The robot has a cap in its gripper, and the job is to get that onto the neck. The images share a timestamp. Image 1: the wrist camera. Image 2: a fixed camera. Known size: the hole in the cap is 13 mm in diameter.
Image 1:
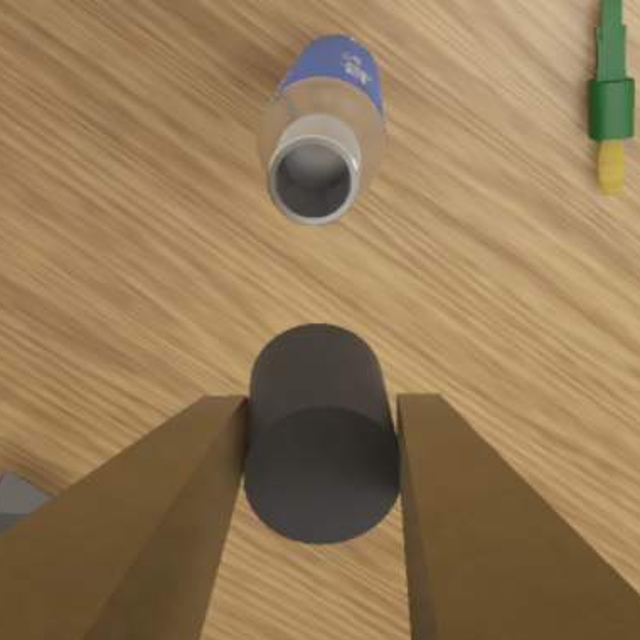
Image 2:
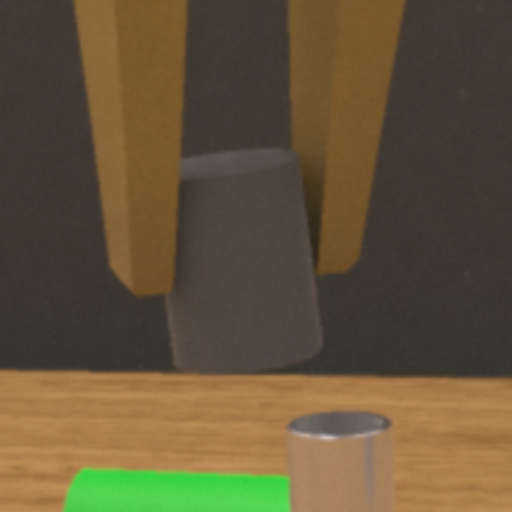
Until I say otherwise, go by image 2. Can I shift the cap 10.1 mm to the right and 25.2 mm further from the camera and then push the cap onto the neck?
No. That move goes the wrong way. Tilt the cap's tail end 5° to the right, pivoting on its leading end. Move the cap 10.1 mm to the right and 25.2 mm nearer to the camera. Then push it straight on.
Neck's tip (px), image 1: [313, 181]
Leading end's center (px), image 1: [316, 383]
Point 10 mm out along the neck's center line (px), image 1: [308, 201]
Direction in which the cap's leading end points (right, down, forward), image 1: [-0.09, -0.35, 0.93]
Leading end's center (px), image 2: [248, 356]
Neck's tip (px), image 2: [339, 423]
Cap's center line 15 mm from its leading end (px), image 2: [232, 234]
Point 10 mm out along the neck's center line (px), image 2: [335, 335]
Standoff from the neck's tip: 2.4 mm
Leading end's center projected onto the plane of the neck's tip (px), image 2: [249, 376]
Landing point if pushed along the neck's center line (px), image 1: [317, 375]
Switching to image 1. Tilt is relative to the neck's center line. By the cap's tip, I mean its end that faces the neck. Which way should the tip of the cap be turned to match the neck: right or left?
Right
